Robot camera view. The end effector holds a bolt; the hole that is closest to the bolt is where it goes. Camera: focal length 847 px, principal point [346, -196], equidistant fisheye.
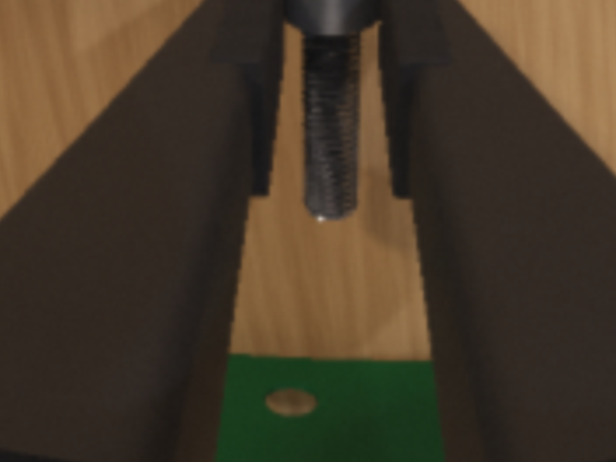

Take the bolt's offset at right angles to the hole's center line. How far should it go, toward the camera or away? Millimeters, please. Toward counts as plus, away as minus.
+2 mm
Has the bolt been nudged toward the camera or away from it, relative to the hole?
Away from it
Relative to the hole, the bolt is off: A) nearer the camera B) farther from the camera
B
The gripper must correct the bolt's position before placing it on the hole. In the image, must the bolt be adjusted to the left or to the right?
To the left
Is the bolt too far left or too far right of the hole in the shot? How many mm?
Right, 6 mm
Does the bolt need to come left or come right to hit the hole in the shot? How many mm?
Left, 6 mm
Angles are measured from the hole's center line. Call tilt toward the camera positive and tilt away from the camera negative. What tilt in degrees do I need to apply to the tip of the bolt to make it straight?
+9°
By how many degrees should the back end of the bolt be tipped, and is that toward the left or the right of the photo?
2°, toward the right.
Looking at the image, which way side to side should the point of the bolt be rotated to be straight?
Left
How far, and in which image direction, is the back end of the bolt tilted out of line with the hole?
2° to the left
